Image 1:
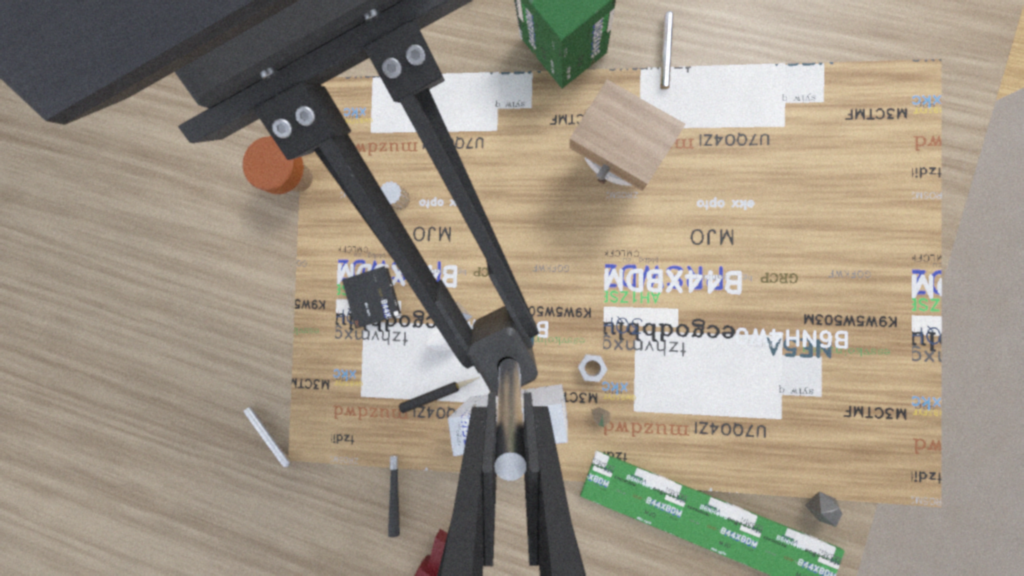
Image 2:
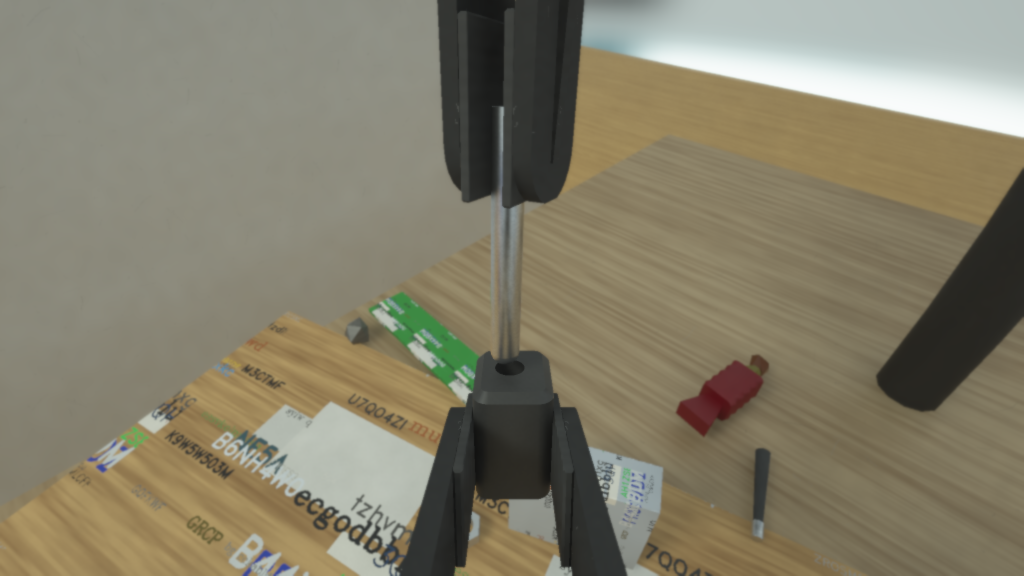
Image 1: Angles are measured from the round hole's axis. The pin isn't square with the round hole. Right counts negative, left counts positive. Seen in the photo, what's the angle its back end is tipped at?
1.6°
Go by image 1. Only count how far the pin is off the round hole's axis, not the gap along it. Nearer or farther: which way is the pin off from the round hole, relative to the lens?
Nearer
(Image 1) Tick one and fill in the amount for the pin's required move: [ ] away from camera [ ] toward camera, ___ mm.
Away from camera, 1 mm
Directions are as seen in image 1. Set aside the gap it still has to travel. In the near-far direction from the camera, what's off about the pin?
It's too near the camera.
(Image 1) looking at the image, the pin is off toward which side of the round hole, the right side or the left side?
the right side
